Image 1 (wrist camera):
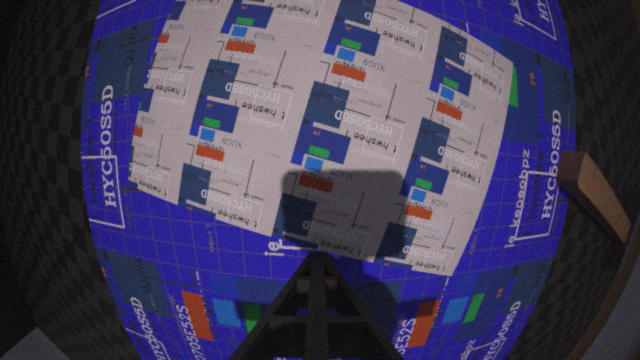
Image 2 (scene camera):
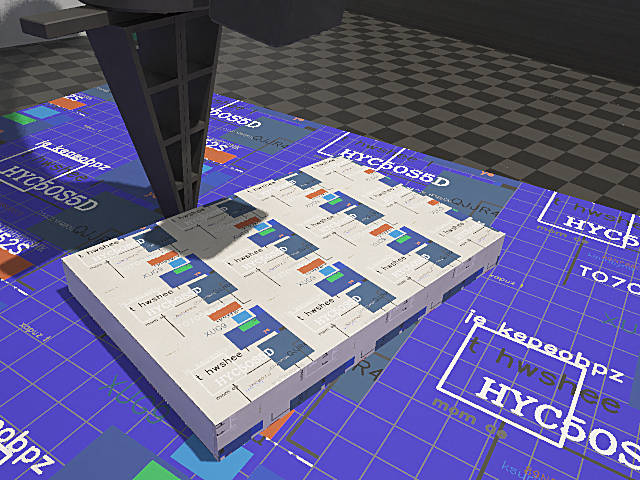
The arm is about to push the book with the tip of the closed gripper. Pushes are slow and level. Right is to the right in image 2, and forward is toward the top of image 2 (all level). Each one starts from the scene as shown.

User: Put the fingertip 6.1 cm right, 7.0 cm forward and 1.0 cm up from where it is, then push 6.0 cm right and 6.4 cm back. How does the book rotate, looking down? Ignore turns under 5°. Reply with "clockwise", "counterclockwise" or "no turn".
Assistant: clockwise

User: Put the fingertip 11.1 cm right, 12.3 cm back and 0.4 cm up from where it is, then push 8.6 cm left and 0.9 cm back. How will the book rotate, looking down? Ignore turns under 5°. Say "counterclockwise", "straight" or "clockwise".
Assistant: clockwise

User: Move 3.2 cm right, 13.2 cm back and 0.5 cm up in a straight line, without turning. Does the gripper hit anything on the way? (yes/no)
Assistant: yes

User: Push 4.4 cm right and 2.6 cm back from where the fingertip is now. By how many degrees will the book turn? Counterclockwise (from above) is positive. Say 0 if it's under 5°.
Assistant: 0

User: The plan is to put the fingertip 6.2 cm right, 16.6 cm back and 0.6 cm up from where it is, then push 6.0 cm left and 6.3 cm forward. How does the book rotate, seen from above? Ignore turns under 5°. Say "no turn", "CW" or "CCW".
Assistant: CW

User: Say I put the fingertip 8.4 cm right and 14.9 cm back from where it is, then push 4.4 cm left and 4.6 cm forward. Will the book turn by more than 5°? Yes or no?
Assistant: Yes

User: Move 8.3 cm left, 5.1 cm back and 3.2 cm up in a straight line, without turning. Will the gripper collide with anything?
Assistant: No

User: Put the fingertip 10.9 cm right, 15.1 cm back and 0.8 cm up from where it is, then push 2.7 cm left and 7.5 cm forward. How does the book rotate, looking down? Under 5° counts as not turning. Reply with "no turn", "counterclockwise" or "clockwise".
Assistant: no turn

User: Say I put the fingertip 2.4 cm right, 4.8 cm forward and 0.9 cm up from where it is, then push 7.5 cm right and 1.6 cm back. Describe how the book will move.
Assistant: It slides, and turns clockwise by about 20° (seen from above).

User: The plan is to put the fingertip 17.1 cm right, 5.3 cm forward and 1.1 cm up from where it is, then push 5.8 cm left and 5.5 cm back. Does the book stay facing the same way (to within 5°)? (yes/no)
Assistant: yes

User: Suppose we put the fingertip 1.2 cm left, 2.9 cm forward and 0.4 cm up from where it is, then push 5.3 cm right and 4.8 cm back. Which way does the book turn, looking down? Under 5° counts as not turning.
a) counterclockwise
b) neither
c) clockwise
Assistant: b

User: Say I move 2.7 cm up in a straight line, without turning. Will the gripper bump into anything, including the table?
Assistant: No

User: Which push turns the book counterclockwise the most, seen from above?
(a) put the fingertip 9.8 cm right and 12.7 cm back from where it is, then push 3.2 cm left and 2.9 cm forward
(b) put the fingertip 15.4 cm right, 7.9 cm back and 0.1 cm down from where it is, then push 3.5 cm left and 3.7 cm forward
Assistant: (b)
